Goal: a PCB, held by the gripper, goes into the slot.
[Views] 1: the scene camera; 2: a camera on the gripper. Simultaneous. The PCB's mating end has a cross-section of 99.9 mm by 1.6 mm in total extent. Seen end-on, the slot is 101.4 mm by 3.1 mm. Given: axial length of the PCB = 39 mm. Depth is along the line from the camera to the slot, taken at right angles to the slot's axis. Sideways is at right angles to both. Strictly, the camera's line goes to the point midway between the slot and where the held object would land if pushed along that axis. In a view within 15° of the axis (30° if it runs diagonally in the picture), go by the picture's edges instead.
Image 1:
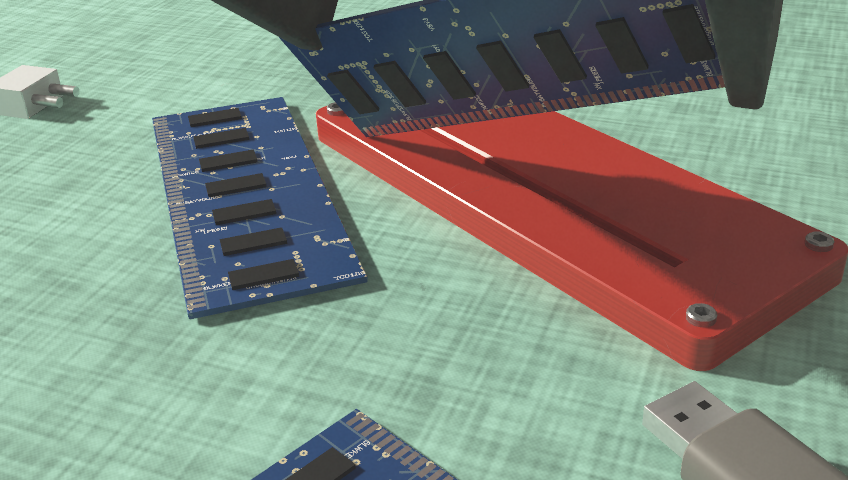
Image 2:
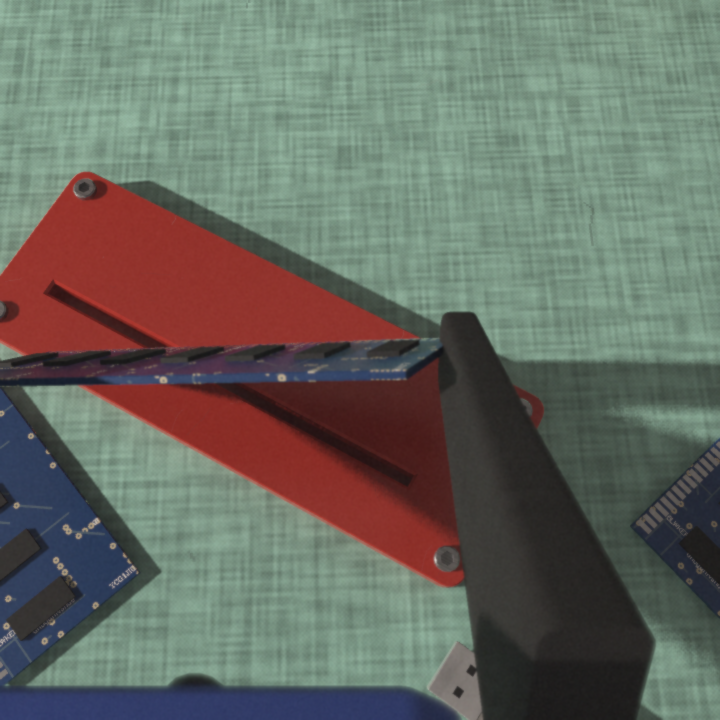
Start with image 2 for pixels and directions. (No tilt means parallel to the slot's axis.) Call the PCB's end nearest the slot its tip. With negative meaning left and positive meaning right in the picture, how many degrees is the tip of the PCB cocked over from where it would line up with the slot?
29°
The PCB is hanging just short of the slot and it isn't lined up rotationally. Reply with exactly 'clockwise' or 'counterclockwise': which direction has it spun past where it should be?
counterclockwise
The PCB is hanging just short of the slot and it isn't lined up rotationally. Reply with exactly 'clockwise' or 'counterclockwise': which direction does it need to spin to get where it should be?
clockwise
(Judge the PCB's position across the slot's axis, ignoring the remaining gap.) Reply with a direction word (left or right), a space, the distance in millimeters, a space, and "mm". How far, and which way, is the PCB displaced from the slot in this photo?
right 5.6 mm
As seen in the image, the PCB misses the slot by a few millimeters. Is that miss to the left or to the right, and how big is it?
To the right, 5.6 mm
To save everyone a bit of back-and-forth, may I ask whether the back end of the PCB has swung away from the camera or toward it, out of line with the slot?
Toward
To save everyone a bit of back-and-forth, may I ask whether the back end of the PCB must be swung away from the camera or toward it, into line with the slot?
Away
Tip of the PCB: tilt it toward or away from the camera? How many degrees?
Toward, 15°
